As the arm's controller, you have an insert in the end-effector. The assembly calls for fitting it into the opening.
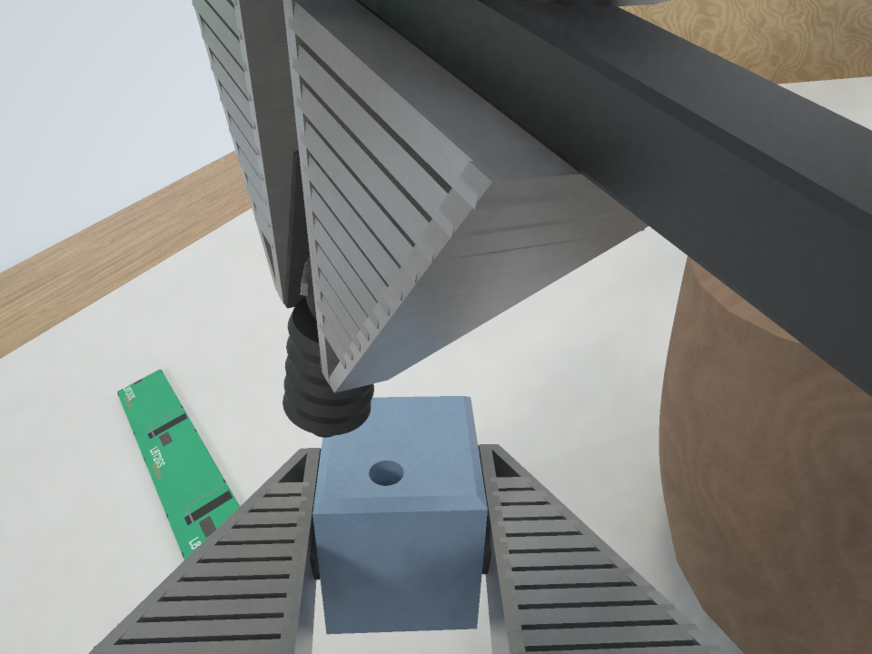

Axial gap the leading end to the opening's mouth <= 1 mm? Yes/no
no
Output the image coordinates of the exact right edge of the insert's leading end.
(341, 425)
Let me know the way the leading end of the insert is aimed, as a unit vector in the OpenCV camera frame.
[-0.18, 0.77, 0.61]
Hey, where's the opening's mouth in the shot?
(386, 472)
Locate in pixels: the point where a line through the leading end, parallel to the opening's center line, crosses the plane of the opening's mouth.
(330, 494)
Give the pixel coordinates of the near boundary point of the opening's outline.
(387, 485)
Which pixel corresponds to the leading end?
(324, 425)
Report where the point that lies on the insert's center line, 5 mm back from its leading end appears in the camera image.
(327, 402)
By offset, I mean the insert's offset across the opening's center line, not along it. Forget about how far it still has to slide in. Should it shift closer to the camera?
No
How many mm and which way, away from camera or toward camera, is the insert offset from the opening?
3.9 mm toward the camera.
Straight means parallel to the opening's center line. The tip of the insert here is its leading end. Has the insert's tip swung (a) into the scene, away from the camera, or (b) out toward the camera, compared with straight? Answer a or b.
a
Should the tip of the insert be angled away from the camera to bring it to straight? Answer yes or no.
no
